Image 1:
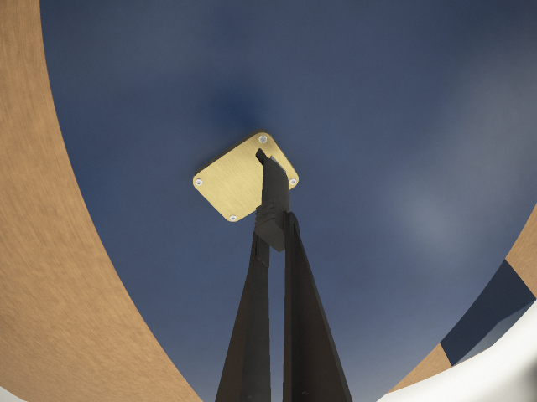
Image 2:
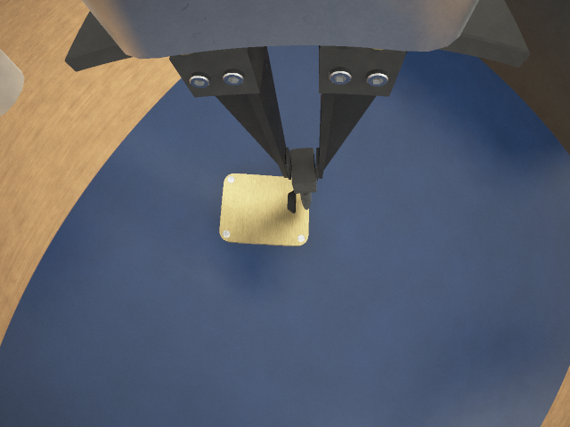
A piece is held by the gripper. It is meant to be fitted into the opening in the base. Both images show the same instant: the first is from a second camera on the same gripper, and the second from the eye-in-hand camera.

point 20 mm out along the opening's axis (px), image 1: (267, 173)
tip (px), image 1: (276, 165)

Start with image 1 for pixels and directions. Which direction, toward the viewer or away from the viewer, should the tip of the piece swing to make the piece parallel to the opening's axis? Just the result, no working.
away

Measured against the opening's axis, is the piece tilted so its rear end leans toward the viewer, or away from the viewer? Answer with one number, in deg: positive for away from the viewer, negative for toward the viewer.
4

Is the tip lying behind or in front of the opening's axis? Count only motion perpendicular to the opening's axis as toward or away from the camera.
in front

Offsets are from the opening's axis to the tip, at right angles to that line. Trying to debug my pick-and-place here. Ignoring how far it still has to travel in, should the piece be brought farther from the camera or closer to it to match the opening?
Farther
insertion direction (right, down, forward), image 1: [-0.16, -0.56, 0.81]

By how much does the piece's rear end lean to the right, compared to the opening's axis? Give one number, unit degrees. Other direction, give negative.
-11

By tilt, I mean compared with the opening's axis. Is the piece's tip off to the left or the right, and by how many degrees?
The right, 11°
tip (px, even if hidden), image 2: (305, 195)
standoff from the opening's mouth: 19 mm
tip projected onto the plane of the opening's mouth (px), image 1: (272, 153)
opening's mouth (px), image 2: (291, 201)
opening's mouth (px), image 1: (263, 159)

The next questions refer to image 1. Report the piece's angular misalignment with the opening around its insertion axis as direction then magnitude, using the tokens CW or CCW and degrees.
CCW 6

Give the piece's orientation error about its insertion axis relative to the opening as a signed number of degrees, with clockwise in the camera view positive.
-6°
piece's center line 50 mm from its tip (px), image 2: (303, 173)
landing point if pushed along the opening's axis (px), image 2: (301, 201)
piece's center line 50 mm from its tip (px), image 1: (276, 220)
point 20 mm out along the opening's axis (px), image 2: (295, 195)

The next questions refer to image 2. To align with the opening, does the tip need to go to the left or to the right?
left

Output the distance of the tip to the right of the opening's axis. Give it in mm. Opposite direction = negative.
8
